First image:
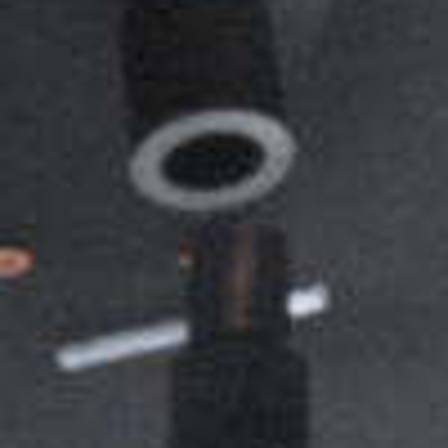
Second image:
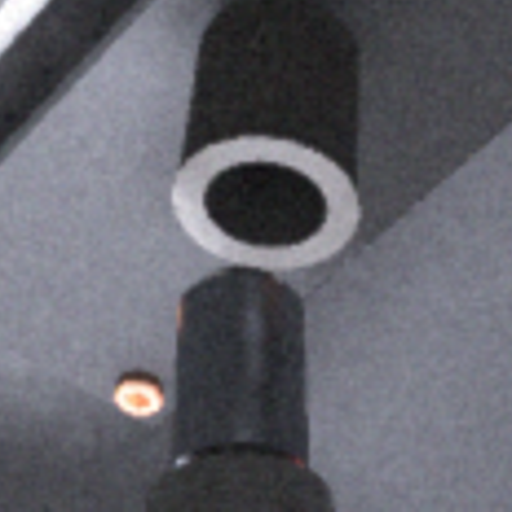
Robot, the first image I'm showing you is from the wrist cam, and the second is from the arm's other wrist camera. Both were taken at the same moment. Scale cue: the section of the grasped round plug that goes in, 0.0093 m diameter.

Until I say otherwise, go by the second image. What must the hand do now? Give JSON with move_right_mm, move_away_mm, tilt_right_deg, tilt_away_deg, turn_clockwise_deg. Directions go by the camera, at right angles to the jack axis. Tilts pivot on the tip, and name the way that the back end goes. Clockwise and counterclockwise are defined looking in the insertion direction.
{"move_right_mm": 1.2, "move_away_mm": 0.4, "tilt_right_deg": -6, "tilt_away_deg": -5, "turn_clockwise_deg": 0}
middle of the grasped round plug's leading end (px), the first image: (237, 235)
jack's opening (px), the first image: (212, 162)
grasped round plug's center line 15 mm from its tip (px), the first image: (238, 383)
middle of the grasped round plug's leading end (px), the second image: (241, 291)
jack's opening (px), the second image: (265, 204)
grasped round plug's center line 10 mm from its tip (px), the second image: (240, 436)
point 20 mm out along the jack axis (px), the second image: (240, 468)
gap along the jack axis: 7.8 mm
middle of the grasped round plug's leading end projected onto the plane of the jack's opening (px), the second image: (250, 199)
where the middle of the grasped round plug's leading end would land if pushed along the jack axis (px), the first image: (226, 160)
